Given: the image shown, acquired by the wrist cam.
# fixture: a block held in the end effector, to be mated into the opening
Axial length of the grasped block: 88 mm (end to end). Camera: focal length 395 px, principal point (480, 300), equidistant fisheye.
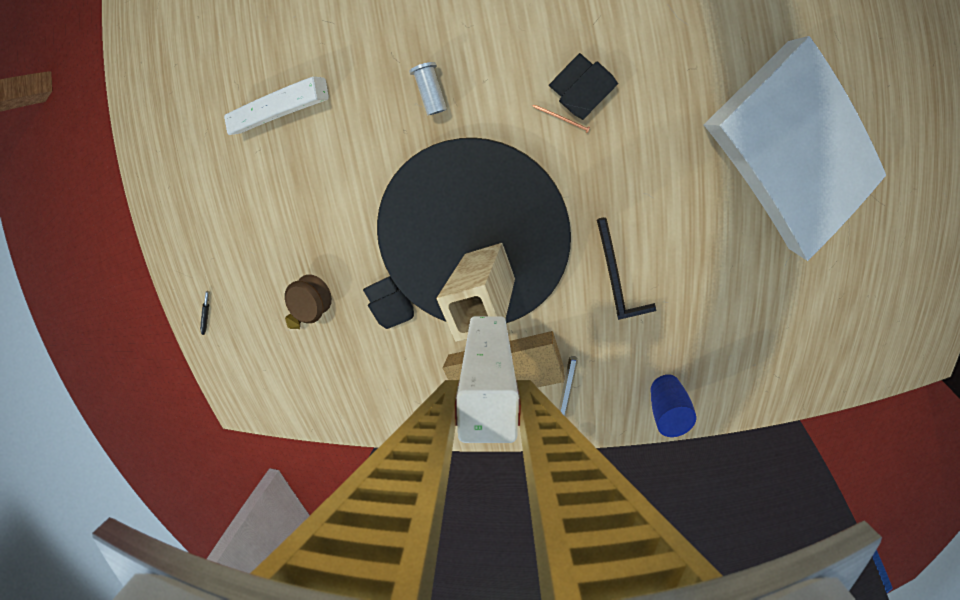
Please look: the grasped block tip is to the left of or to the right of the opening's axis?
right

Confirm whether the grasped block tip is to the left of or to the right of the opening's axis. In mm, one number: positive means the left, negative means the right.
-11.7

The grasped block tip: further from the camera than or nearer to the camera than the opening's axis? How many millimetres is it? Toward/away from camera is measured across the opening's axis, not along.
further, 2.8 mm

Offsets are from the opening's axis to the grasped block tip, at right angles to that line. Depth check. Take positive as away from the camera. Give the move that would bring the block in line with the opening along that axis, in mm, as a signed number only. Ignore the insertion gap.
-2.8

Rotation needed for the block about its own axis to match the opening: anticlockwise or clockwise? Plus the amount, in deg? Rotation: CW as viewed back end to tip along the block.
anticlockwise, 19 deg

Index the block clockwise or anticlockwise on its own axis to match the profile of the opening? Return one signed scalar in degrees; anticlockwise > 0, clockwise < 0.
19

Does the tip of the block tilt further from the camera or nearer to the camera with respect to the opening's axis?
further

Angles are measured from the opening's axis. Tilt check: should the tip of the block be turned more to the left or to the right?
right
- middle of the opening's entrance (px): (469, 315)
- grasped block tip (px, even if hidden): (487, 333)
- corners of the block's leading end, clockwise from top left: (471, 317), (504, 317), (503, 348), (472, 348)
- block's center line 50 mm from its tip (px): (487, 370)
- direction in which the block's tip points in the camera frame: [0.02, -0.19, 0.98]
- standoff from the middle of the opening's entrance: 5.7 mm
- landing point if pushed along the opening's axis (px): (489, 327)
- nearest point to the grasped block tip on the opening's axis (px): (467, 320)
